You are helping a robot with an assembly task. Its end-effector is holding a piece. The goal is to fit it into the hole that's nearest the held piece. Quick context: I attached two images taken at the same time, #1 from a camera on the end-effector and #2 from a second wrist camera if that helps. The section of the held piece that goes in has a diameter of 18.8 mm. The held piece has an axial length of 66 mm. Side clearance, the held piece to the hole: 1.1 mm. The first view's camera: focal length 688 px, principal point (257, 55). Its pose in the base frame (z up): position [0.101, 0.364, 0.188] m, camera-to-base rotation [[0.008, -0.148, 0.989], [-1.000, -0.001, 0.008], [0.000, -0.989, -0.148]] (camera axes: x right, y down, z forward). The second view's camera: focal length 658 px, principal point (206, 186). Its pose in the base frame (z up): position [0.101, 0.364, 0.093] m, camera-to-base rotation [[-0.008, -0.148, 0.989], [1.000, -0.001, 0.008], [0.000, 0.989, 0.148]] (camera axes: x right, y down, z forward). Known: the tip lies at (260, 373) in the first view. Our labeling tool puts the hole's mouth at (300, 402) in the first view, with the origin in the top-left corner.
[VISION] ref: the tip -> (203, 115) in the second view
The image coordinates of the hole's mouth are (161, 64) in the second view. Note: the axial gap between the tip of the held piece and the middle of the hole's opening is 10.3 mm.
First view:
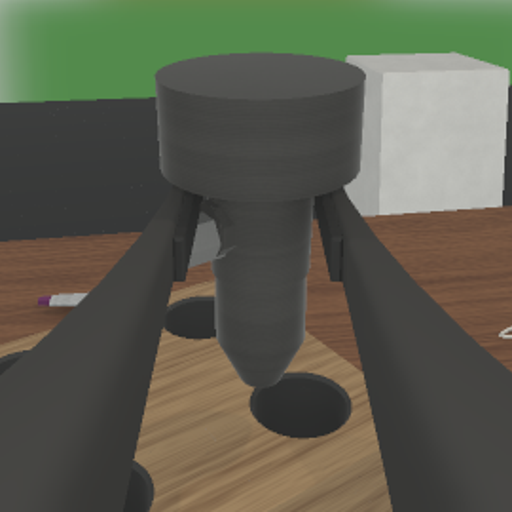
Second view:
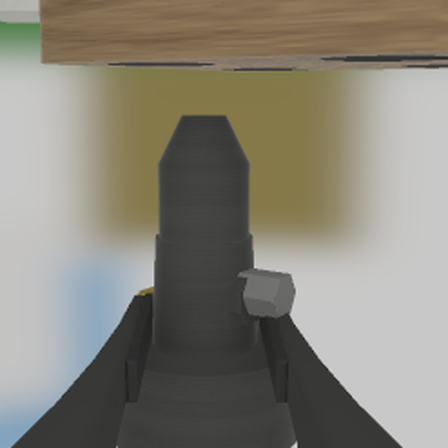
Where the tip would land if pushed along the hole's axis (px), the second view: (203, 63)
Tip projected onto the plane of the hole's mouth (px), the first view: (260, 418)

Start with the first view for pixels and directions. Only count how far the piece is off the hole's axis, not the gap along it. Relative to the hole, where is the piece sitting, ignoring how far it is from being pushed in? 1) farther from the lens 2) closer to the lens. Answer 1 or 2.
2

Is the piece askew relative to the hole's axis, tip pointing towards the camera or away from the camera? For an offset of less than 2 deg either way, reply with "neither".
Away

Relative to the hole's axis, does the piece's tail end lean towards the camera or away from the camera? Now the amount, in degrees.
2.7 deg towards
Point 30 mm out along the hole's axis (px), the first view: (301, 275)
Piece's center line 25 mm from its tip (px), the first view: (260, 265)
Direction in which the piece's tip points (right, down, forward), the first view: [0.00, 0.98, 0.19]
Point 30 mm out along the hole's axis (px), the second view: (162, 205)
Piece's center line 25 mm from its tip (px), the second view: (204, 235)

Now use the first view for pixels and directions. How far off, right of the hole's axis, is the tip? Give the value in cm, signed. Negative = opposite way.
-0.87

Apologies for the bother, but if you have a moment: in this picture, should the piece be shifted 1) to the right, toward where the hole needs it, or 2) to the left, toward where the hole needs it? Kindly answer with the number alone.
1

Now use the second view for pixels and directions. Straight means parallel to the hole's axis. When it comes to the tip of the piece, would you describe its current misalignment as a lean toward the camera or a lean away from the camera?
Away

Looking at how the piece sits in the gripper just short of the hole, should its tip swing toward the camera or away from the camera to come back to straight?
Its tip should swing 2.7° toward the camera.
